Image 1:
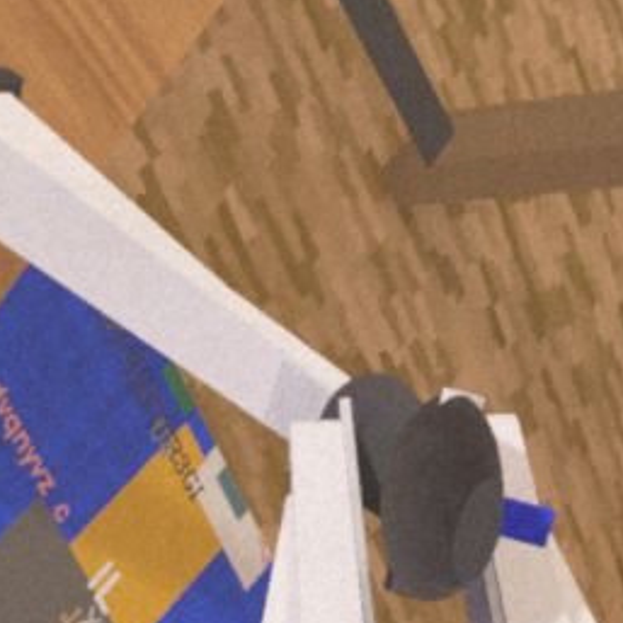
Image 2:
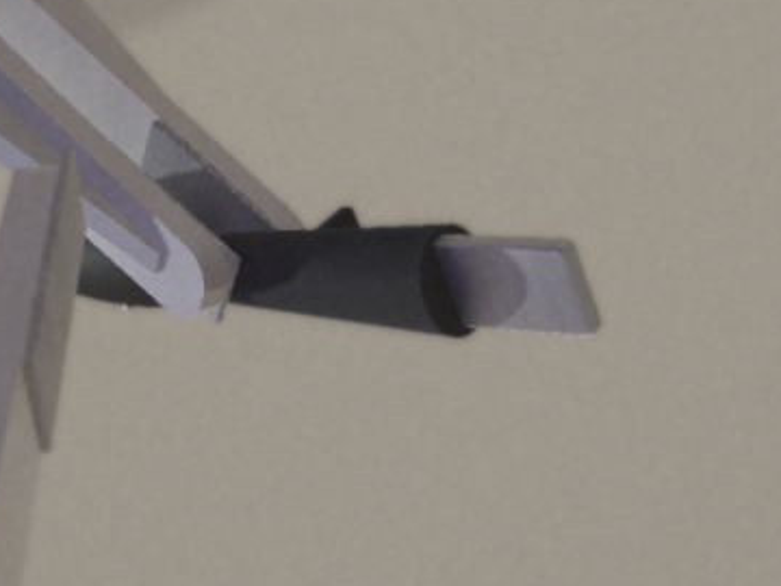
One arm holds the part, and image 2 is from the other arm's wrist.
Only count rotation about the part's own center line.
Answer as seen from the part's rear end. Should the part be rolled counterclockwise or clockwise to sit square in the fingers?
counterclockwise
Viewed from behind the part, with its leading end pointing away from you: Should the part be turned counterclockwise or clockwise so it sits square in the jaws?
counterclockwise
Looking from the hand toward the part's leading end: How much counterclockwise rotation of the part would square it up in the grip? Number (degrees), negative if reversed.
17.1
